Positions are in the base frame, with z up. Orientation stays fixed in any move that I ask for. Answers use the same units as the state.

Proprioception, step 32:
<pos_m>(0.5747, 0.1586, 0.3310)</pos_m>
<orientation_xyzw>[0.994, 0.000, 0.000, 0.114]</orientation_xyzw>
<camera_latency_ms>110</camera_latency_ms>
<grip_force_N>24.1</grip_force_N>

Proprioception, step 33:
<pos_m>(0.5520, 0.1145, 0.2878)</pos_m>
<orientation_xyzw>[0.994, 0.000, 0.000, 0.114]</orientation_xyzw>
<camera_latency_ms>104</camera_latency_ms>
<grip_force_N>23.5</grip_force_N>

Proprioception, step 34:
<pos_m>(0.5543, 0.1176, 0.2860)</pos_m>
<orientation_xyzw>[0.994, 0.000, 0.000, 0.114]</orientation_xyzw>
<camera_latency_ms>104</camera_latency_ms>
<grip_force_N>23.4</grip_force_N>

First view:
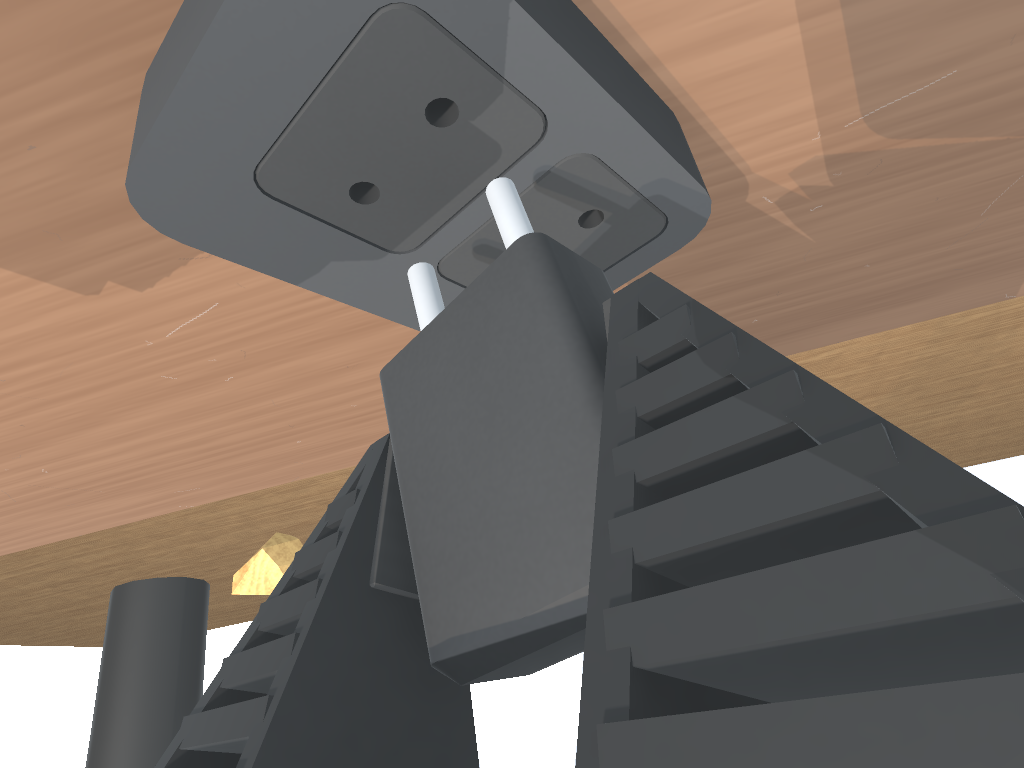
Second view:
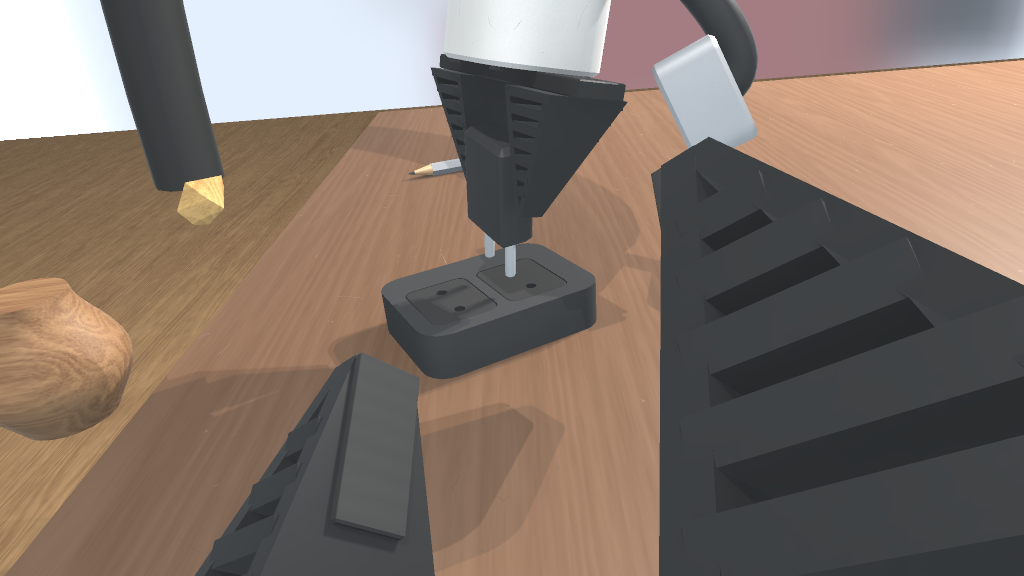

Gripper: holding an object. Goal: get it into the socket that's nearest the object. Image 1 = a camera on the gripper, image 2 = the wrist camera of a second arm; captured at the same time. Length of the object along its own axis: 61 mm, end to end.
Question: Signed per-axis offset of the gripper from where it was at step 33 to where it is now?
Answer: (0.0023, 0.0031, -0.0018)
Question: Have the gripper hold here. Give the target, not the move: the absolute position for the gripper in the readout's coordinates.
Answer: (0.5543, 0.1176, 0.2860)
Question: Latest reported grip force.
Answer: 23.4 N
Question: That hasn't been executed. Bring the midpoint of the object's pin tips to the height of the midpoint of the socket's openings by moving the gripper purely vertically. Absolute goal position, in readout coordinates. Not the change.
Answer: (0.5543, 0.1176, 0.2765)
